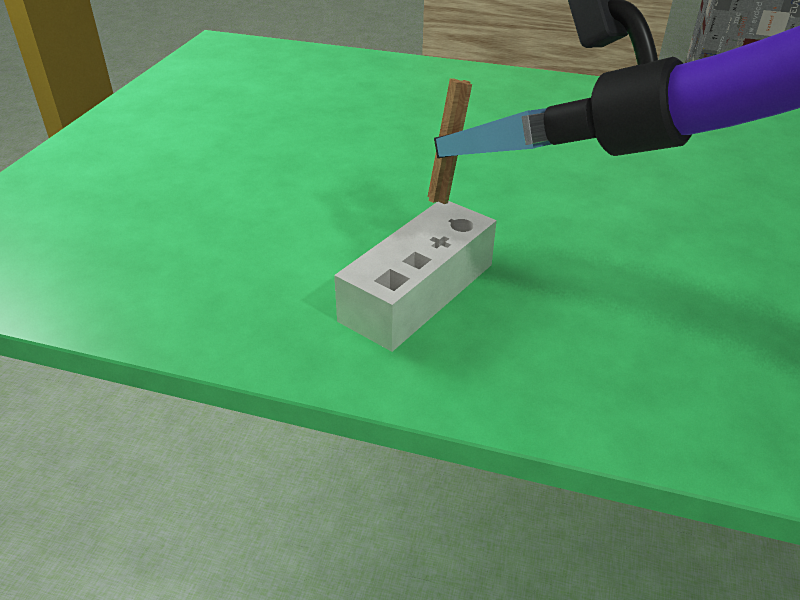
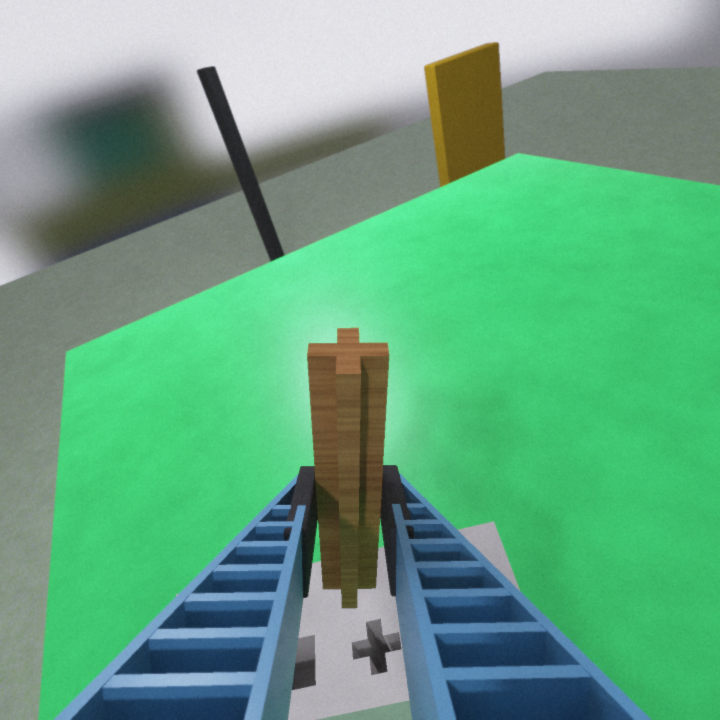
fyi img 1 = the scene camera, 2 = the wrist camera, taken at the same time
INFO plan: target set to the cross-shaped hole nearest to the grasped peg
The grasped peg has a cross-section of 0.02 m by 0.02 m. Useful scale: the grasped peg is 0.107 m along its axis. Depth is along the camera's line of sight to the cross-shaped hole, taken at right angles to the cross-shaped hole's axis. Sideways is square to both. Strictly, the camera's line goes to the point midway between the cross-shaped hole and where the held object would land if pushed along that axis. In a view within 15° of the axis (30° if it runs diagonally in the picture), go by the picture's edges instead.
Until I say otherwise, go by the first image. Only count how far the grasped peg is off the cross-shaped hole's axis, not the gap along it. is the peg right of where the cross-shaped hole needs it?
no
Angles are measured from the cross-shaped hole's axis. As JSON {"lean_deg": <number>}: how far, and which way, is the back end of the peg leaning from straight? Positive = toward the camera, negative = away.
{"lean_deg": -12}
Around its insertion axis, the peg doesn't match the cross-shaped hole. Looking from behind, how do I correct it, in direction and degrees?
Counter-clockwise by 4°
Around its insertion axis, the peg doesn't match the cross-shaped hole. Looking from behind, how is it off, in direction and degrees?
Clockwise by 4°
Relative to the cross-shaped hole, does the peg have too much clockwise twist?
Yes.
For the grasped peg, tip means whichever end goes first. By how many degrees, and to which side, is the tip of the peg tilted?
8° to the left
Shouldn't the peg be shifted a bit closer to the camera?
Yes
